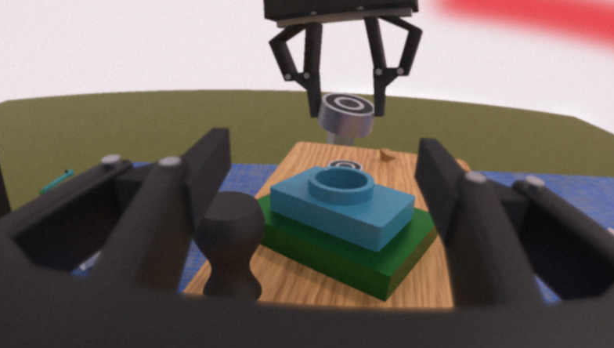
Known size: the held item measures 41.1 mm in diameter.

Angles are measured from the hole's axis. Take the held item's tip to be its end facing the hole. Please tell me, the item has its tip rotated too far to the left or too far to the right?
Too far to the left.
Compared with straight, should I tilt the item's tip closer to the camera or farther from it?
Closer to the camera.
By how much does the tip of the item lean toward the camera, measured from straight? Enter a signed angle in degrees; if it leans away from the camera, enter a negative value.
-10.0°
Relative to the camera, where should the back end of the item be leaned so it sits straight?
Away from the camera
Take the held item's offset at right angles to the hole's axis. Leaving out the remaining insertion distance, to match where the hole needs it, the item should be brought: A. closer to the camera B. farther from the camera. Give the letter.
B
